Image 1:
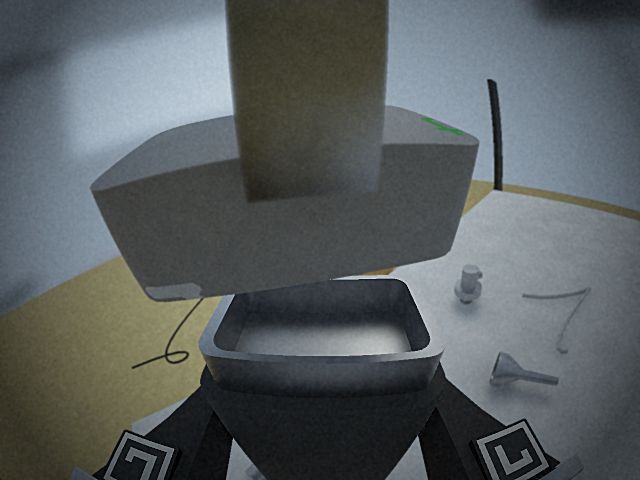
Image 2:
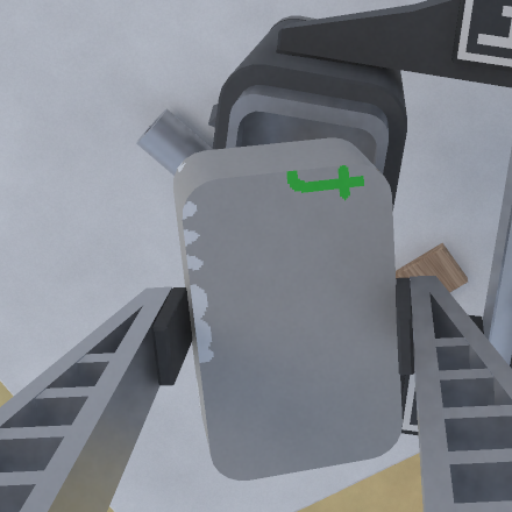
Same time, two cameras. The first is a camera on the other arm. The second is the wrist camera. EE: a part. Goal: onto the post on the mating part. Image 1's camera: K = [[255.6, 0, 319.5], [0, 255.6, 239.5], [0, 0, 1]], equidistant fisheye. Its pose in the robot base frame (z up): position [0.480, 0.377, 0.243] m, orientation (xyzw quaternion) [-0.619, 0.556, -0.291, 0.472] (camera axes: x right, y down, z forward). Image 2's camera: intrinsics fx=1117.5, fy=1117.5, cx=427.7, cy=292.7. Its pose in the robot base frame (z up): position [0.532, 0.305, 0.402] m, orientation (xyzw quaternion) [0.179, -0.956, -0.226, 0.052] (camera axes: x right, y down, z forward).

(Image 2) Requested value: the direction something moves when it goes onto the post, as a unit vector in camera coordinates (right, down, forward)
[-0.04, -0.32, 0.94]
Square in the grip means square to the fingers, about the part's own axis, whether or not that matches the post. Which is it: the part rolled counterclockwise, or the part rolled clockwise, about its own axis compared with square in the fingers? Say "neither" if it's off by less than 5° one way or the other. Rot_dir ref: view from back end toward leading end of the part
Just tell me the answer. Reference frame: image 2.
neither
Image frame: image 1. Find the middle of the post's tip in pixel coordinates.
(321, 311)
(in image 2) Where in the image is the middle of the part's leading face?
(281, 289)
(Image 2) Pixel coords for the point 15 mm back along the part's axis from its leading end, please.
(296, 321)
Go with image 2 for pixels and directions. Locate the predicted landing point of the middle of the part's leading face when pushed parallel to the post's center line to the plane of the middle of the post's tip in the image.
(289, 254)
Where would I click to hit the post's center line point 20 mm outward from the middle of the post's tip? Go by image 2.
(286, 262)
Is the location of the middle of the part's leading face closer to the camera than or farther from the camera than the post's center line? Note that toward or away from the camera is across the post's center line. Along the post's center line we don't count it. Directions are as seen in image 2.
Farther
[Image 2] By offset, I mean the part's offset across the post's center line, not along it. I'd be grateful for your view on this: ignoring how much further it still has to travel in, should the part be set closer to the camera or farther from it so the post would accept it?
closer
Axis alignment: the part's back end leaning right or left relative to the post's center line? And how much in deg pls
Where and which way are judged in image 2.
Right, 14°
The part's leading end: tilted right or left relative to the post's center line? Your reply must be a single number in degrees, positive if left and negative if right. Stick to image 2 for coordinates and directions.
+14
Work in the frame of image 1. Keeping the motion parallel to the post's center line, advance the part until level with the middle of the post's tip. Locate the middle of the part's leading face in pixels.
(299, 310)
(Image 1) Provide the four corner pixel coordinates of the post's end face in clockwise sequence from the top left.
(235, 275), (411, 273), (452, 353), (191, 352)
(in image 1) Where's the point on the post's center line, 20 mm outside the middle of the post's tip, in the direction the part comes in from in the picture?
(318, 223)
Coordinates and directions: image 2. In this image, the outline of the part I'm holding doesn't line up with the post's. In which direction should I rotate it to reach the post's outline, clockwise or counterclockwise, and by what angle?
Clockwise, 13°.
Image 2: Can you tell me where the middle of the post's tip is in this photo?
(294, 231)
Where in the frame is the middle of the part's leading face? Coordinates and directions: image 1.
(292, 220)
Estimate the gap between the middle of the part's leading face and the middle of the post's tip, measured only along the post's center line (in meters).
0.0205 m
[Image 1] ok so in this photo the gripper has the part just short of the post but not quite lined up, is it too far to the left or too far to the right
too far to the left
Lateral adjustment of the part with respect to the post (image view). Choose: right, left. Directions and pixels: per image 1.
Right
